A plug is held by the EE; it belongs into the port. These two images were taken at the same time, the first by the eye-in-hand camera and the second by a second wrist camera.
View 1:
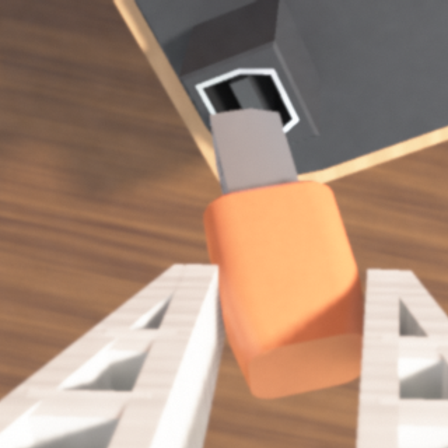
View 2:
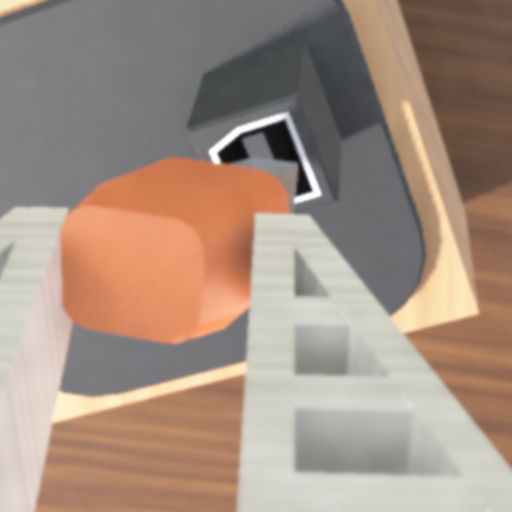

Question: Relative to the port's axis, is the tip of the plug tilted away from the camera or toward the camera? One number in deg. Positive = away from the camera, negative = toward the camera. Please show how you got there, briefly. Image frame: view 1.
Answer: Tip at (245, 134)
20 mm back along its center line: (285, 281)
If it were straight, that would be at (230, 242)
The difference has a component of 39.1 px away from the camera
At about 8.33 px/mm, that's 39.1 / 8.33 = 4.7 mm
Its back end leans asin(4.7 / 20) = 14° that way, so its tip points toward the camera
Answer: -14
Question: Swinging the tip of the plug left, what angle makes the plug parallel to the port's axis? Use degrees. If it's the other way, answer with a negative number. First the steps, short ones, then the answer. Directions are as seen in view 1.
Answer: Tip at (245, 134)
20 mm back along its center line: (285, 281)
If it were straight, that would be at (230, 242)
The difference has a component of 61.5 px right
At about 10.56 px/mm, that's 61.5 / 10.56 = 5.8 mm
Its back end leans asin(5.8 / 20) = 17° that way, so its tip points left
Answer: -17
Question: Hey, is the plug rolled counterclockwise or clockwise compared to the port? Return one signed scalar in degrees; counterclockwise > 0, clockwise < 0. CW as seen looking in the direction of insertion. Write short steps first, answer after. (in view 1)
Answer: Across its tip, its midline runs from (212, 139) to (278, 129)
Matched to the port, that would run from (216, 148) to (276, 121)
So it's rolled about 22° clockwise
Answer: -22
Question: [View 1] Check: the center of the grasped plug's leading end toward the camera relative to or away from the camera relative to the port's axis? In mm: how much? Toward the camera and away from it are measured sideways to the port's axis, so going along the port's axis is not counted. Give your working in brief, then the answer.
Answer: View 1: tip at (245, 134), port at (250, 108)
View 2: tip at (258, 199), port at (263, 166)
Let g be the gap along the axis, d the offset away from view 1's camera, and s the offset to the right in view 1
s ≈ -0.1 mm
In view 1 it looks 2.8 mm out along the axis: 0.47 g + 0.88 d = 2.8
In view 2 it looks 3.1 mm out along the axis: 0.46 g - 0.88 d - 0.06 s = 3.1
Solving: g = 6.3 mm, d = -0.2 mm
Answer: toward, 0.2 mm
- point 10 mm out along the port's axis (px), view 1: (244, 153)
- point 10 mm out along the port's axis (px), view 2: (254, 216)
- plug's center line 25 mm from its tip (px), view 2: (156, 259)
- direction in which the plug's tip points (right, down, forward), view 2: [0.30, -0.26, 0.92]
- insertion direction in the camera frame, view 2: [0.07, -0.55, 0.83]
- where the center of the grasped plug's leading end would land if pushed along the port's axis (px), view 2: (264, 168)
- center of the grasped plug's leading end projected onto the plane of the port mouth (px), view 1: (249, 106)
